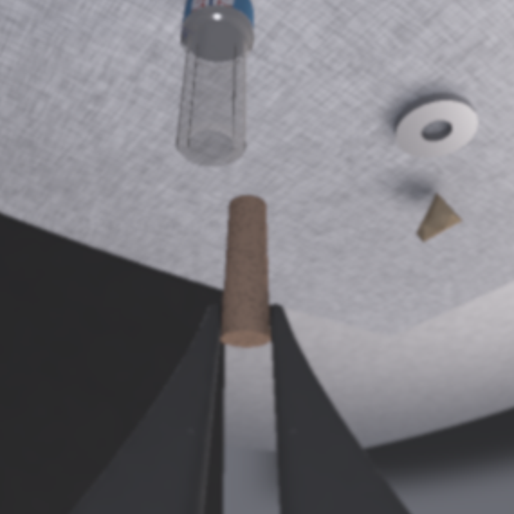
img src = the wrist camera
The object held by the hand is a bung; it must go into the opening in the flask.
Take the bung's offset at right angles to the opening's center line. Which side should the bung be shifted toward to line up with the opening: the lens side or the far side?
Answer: the lens side
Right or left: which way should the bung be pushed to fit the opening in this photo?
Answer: It should be pushed to the left.
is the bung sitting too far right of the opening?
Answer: yes
